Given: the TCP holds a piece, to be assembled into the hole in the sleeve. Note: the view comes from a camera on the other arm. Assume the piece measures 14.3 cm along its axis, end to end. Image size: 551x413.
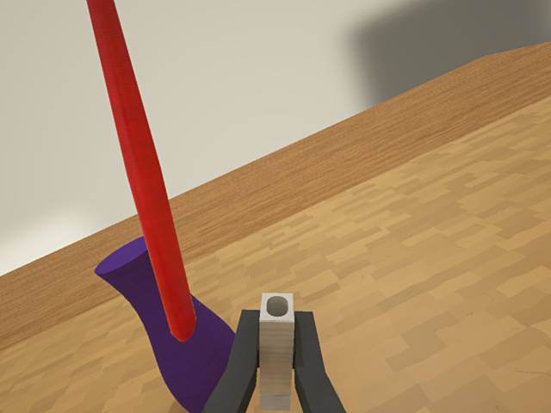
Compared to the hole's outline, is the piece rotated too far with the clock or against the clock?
with
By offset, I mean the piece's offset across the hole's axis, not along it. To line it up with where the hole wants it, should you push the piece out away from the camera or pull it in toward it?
Push out
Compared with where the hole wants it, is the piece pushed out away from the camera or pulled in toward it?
Pulled in
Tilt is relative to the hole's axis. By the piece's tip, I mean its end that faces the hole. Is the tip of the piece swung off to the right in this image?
Yes.
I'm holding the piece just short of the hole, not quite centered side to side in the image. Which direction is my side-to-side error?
Leftward.
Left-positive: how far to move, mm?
-30.4 mm
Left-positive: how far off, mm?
30.4 mm
